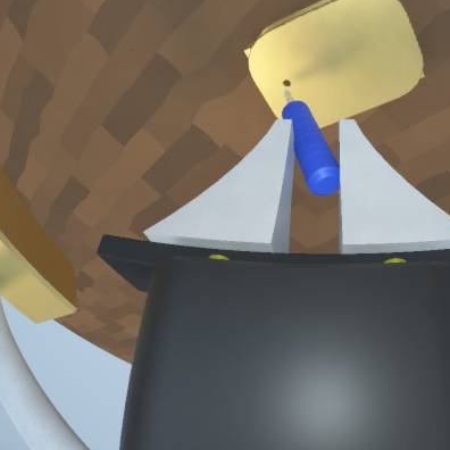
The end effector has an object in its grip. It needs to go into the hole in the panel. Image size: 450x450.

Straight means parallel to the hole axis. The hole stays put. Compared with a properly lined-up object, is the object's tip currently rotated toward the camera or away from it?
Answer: The tip is rotated 5.3° away from the camera.

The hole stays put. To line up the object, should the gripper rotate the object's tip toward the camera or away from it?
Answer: Rotate the tip 5.3° toward the camera.

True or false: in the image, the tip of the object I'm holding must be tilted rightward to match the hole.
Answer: True

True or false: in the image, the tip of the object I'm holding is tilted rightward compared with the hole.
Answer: False

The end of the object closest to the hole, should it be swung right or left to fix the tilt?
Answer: It should be swung right.
